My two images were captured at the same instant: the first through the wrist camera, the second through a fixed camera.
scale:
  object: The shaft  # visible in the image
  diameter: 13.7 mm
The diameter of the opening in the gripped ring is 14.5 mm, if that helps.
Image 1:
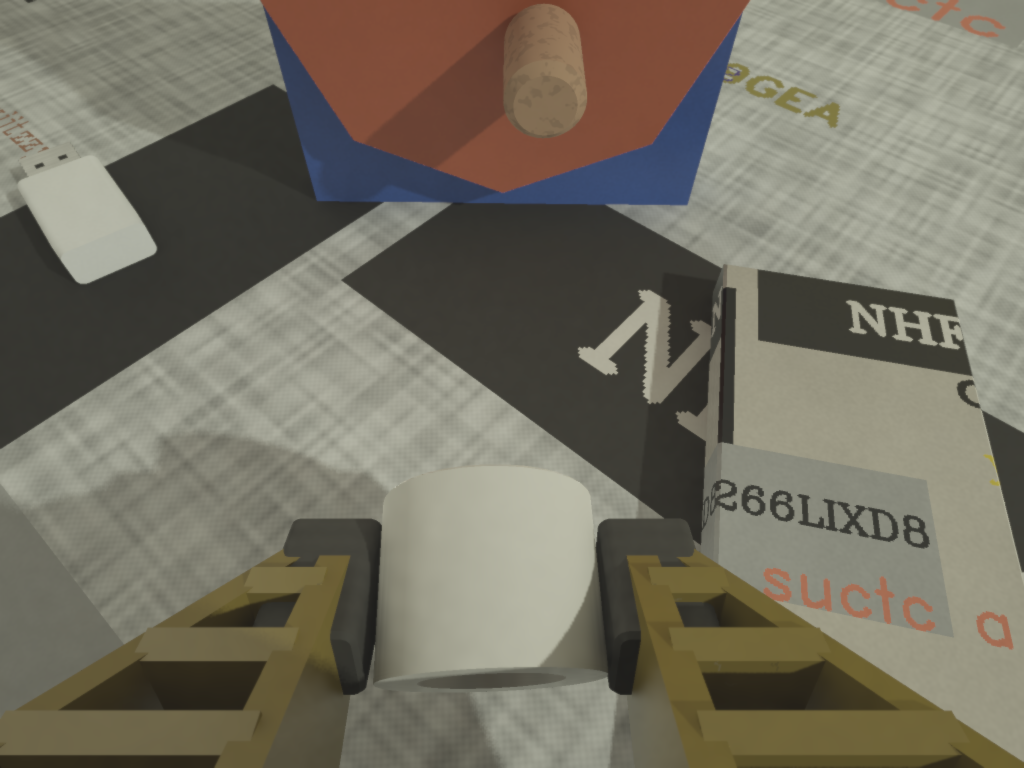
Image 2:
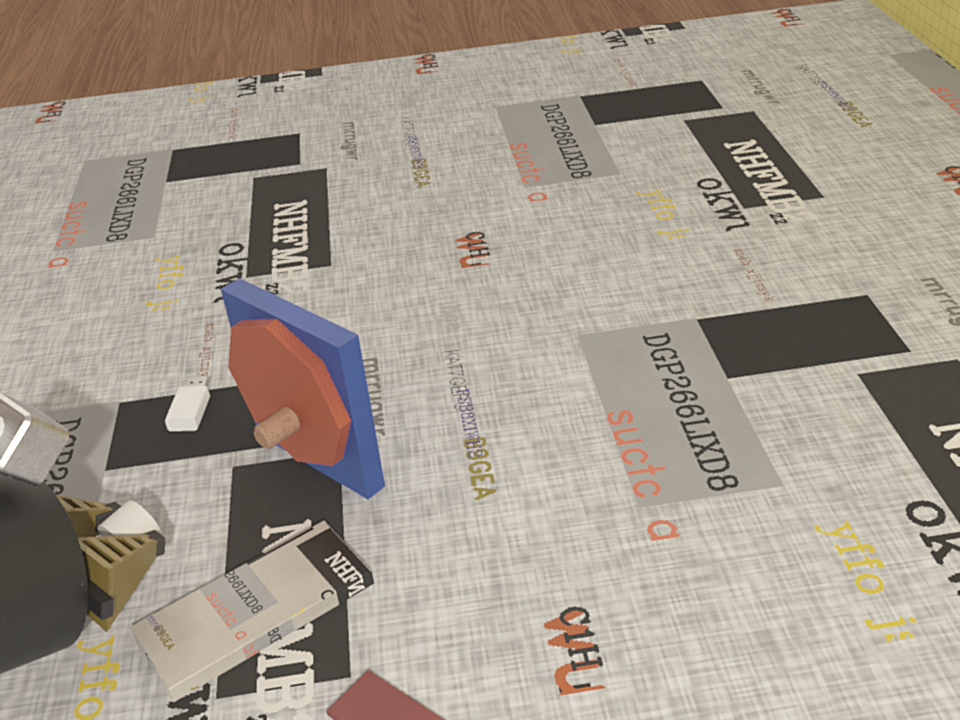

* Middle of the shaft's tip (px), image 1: [545, 106]
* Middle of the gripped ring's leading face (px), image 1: [487, 502]
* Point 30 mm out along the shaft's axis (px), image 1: [552, 232]
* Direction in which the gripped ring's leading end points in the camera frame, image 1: [-0.04, -0.87, 0.49]
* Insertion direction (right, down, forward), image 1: [0.00, -0.81, 0.58]
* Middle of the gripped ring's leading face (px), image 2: [145, 518]
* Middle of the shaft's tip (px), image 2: [260, 439]
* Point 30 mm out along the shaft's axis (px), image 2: [213, 471]
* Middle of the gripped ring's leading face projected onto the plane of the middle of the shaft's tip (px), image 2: [253, 443]
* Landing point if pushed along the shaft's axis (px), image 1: [496, 144]

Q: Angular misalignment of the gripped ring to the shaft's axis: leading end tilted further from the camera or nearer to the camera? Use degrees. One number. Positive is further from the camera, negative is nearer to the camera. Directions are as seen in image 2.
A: -2

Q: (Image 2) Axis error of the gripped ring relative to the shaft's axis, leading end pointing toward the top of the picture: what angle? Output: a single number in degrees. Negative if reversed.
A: 6

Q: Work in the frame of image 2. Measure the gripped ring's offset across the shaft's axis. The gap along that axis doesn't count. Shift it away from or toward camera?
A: Toward

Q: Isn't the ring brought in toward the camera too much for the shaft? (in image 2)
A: No

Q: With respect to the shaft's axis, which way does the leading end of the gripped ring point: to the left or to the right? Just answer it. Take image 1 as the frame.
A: Left

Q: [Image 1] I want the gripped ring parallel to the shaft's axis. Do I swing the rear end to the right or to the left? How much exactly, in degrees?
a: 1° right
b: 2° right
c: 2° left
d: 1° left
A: c

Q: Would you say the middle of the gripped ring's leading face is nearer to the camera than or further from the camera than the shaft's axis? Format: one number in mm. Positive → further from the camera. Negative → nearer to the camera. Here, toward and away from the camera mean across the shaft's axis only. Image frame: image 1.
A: 6.8

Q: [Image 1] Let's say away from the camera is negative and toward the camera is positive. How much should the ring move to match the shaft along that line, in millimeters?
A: +6.8 mm
